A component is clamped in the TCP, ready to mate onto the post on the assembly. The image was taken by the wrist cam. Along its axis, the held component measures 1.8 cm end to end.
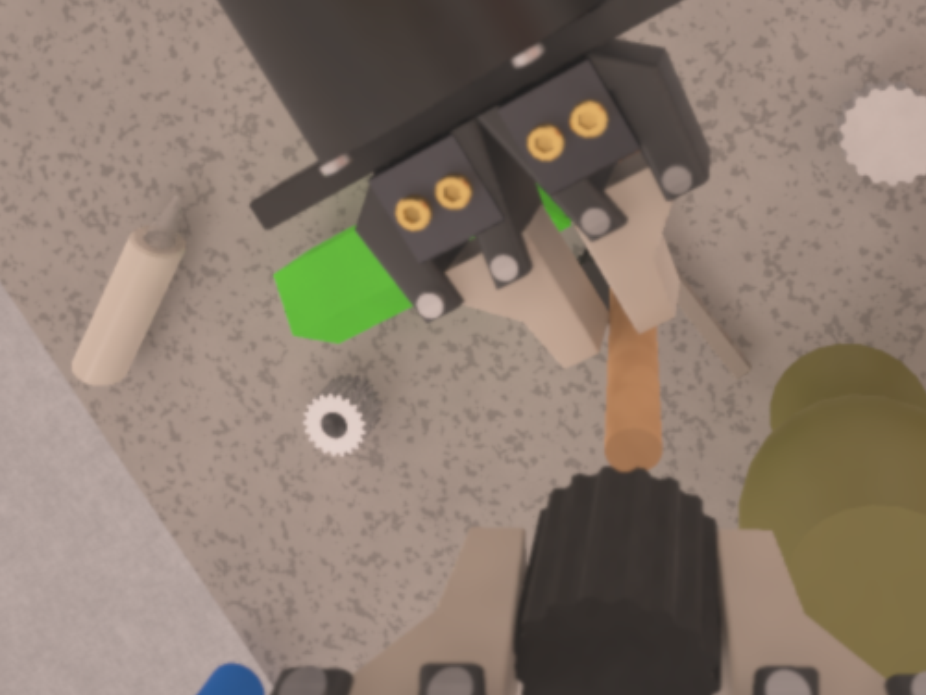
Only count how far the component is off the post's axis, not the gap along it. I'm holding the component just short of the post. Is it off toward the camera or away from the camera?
It's off away from the camera.
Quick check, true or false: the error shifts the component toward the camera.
False
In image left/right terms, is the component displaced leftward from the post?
Yes
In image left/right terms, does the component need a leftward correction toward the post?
No
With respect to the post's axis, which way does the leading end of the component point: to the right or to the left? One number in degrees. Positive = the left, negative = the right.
-5
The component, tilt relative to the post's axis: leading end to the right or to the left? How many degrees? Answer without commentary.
5 degrees right
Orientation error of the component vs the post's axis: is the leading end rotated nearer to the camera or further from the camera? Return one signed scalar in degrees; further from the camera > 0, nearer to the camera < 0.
0
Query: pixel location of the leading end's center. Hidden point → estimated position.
(627, 535)
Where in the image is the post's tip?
(633, 451)
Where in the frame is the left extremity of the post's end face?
(604, 451)
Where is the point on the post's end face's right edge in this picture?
(662, 451)
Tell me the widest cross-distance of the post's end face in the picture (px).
58
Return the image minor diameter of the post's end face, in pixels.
45
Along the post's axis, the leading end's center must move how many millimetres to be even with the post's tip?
13.0 mm
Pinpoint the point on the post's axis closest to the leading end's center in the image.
(633, 528)
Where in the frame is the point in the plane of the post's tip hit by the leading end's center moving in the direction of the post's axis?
(628, 457)
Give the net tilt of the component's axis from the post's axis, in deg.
5
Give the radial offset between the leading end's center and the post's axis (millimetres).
1.5
